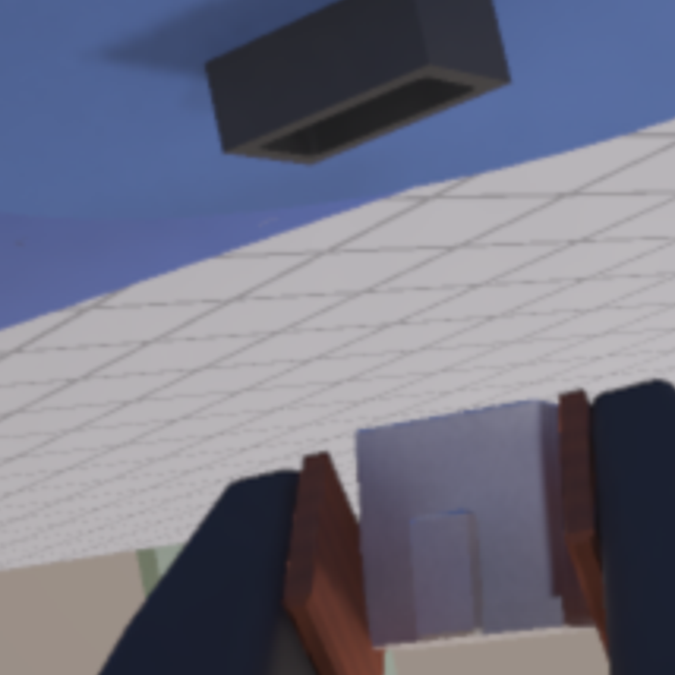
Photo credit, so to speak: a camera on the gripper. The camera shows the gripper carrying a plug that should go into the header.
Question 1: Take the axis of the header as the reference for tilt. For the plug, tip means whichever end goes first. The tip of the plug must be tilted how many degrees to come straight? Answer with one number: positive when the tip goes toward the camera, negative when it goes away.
+2.5°
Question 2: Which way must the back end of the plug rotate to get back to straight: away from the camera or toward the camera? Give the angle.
Away from the camera, 2.5°
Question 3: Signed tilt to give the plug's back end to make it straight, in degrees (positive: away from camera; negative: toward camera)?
+2.5°
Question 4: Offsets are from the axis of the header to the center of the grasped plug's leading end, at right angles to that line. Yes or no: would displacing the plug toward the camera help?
No
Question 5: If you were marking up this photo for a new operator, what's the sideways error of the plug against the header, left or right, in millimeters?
Right, 2.4 mm
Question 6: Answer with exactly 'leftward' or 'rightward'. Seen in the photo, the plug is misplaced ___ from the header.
rightward
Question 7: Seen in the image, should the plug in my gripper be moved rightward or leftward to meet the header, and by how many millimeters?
Leftward, 2.4 mm
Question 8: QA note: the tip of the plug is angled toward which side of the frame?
Right
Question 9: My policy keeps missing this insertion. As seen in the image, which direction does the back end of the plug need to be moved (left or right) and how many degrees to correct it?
Right, 7.8 degrees
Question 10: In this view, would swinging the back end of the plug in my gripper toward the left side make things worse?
Yes
